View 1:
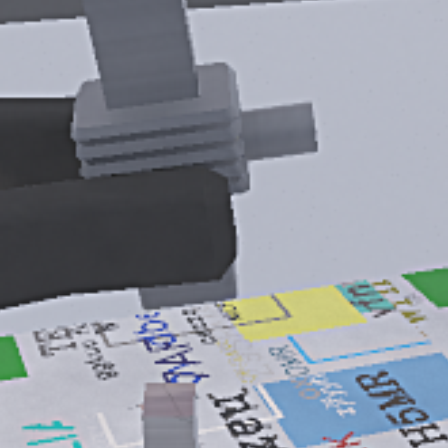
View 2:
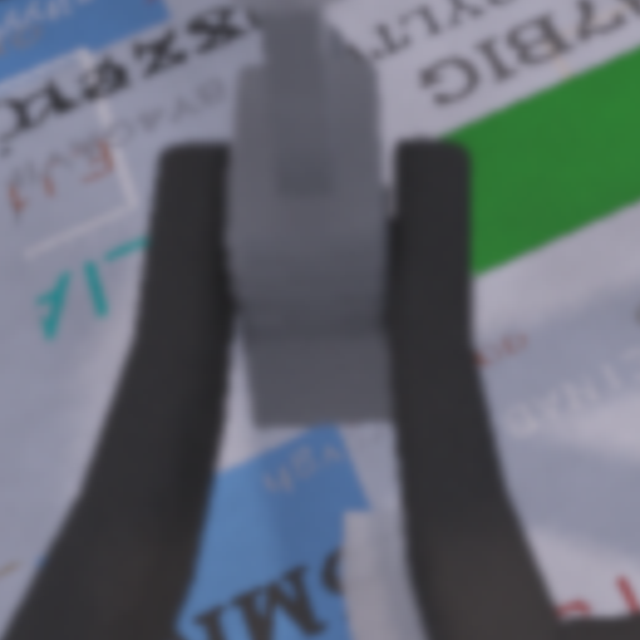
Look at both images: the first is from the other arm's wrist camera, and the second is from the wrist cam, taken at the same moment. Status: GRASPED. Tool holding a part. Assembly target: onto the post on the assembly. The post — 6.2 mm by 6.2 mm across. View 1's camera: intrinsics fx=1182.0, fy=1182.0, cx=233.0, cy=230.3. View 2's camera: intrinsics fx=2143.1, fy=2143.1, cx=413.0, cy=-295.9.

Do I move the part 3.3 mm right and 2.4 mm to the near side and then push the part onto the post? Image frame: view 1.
Not yet. That move goes the wrong way. Swing the part's tail end 7° right and 4° to the far side, pivoting on its leading end. Turn it 3° clockwise, as seen from its tail end. Move the part 3.3 mm left and 2.4 mm to the near side. Then guide it straight on.
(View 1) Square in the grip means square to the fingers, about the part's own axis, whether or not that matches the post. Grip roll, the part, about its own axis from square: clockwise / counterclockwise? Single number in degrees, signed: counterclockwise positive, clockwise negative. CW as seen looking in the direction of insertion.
+3
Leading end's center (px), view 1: (189, 276)
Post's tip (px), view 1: (169, 399)
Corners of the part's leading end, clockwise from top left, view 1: (144, 253), (234, 241), (238, 300), (142, 313)
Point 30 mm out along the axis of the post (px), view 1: (154, 184)
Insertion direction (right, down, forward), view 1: [0.02, 0.84, 0.54]
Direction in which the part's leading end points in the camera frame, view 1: [0.13, 0.79, 0.60]
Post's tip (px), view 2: (382, 543)
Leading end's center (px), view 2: (324, 367)
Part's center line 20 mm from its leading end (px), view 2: (309, 186)
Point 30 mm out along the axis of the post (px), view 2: (334, 258)
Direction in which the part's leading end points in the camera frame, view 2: [0.03, 0.81, 0.59]
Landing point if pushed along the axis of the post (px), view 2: (350, 512)
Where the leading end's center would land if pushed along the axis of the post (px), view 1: (195, 384)
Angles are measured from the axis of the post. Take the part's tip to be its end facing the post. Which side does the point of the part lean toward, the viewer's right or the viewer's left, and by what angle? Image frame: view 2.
The viewer's left, 3°
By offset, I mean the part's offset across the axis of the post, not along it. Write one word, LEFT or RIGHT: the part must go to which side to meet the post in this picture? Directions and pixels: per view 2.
RIGHT
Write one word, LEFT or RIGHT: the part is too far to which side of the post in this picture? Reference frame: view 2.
LEFT
